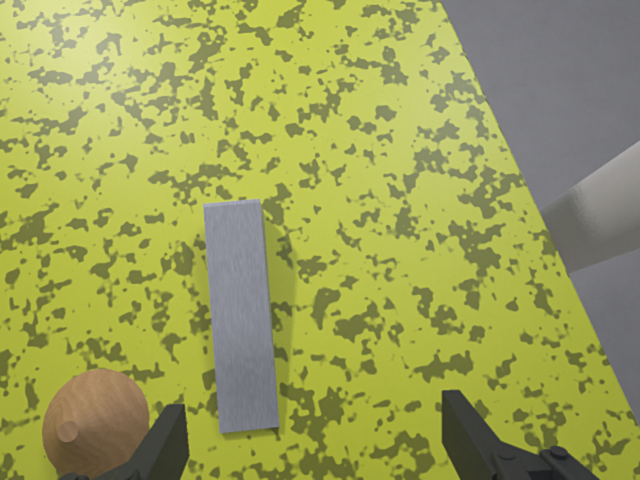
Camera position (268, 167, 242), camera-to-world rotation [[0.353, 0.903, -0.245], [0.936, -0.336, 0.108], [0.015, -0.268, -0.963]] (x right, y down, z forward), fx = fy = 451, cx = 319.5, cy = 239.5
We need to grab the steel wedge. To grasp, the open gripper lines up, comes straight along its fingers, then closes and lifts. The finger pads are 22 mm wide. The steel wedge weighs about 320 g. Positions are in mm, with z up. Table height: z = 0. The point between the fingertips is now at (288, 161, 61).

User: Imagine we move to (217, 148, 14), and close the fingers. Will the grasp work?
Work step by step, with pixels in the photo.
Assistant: Open fingertips: (148, 286) and (336, 278)
Their height above the table: 14 mm
Way in: clear.
The fingers overlap it by 4 mm from their tips.
Width at the pads: 29 mm
Once gripped, the pads press on it about 5° from head-on.
Weight: about 320 g
Center of mass: (240, 286)
The pads can hold that.
Answer: Yes.

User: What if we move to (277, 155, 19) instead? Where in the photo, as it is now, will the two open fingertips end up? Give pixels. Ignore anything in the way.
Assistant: (193, 399) and (397, 389)

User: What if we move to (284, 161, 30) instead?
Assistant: (204, 411) and (418, 400)
